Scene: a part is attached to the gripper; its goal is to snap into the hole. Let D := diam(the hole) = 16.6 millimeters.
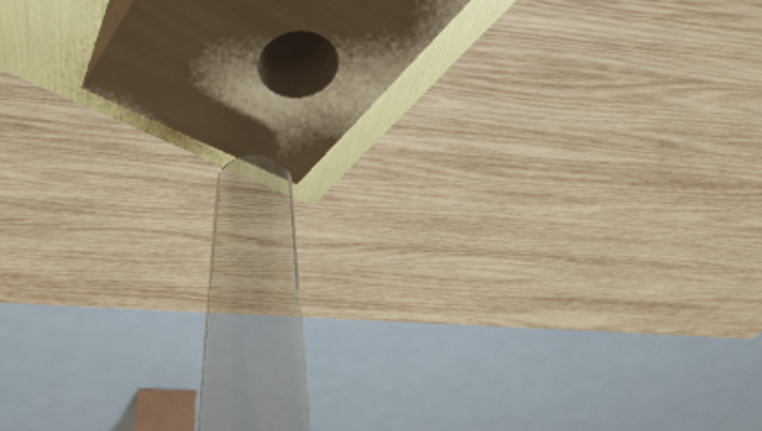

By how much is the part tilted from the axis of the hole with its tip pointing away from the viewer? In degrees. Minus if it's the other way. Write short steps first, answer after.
Tip at (254, 181)
50 mm back along its center line: (253, 417)
If it were straight, that would be at (268, 426)
The difference has a component of 9.9 px toward the viewer
At about 3.36 px/mm, that's 9.9 / 3.36 = 2.9 mm
Its rear end leans asin(2.9 / 50) = 3° that way, so its tip points away from the viewer
Answer: 3
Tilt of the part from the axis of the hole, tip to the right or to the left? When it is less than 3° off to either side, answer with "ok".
ok
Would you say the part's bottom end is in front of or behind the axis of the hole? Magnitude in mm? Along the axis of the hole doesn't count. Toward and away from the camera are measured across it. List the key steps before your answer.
Tip at (254, 181), hole at (298, 65)
Gap along the axis ≈ 9.4 mm
Pushed straight in, it lands at (252, 151)
Its miss has a component of 80.0 px away from the viewer
Scale that way ≈ 3.66 px/mm
Offset = 80.0 / 3.66 = 21.9 mm
Answer: 21.9 mm behind
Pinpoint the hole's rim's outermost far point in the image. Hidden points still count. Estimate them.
(300, 98)
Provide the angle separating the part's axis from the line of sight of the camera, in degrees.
42
